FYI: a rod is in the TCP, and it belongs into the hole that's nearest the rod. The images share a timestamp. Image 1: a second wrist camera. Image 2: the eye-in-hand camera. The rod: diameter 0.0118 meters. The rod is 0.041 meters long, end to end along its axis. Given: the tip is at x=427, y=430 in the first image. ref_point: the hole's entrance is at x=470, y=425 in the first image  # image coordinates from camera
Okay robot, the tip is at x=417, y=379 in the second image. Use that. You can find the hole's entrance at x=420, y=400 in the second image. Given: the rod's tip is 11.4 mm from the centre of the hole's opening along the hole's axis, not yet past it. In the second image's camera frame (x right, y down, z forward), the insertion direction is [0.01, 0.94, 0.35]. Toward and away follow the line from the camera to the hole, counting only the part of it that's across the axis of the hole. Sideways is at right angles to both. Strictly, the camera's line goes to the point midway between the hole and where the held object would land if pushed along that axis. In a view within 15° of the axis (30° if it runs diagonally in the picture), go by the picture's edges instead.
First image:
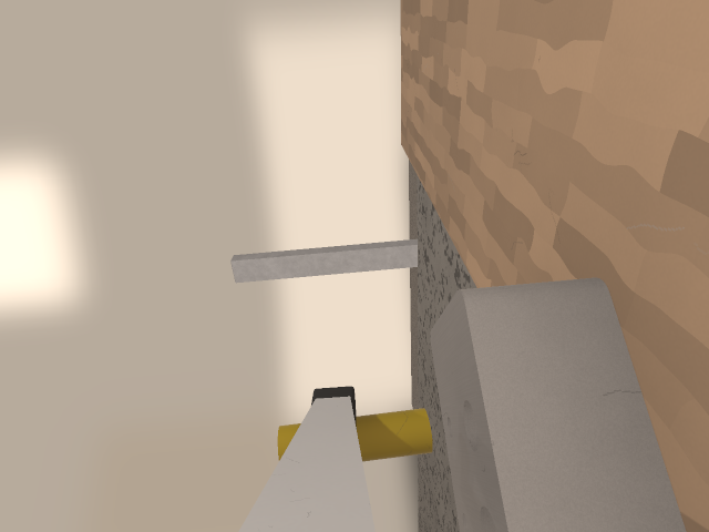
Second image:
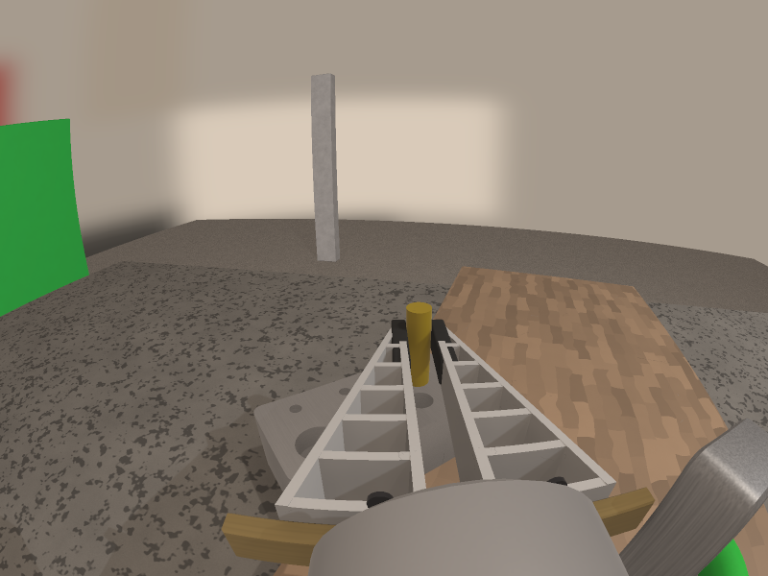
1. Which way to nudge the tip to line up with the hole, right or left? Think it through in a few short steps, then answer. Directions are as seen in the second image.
Tip at x=417, y=379, hole at x=420, y=400
Gap along the axis ≈ 11.4 mm
Pushed straight in, it lands at x=416, y=397
Its miss has a component of 4.4 px left
Scale that way ≈ 1.92 px/mm
Offset = 4.4 / 1.92 = 2.3 mm
Final answer: right

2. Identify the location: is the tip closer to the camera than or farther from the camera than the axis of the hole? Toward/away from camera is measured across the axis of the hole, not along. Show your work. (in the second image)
The second image: tip at x=417, y=379, hole at x=420, y=400
The first image: tip at x=427, y=430, hole at x=470, y=425
Let g be the gap along the axis, d the offset away from the second image's camera, and s the offset to the right in the second image
s ≈ -2.3 mm
In the second image it looks 10.4 mm out along the axis: 0.79 g + 0.62 d = 10.4
In the first image it looks 0.2 mm across the axis (down is positive): -0.64 d - 0.77 s = 0.2
Solving: g = 11.2 mm, d = 2.5 mm
Final answer: farther

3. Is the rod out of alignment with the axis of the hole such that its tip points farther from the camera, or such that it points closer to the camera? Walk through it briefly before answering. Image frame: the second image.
If it were straight, the rod would be seen about 55° from end-on
It's seen about 53° from end-on
Its rear end leans 55 - 53 = 2° closer to the camera, so its tip points farther from the camera
Final answer: farther
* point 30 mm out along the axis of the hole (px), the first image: x=360, y=435
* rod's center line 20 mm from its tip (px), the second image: x=418, y=346
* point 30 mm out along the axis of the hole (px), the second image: x=423, y=350
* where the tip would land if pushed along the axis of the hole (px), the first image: x=467, y=426

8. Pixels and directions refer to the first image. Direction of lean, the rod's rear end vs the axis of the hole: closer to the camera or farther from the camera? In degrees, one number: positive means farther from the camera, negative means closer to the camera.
-1
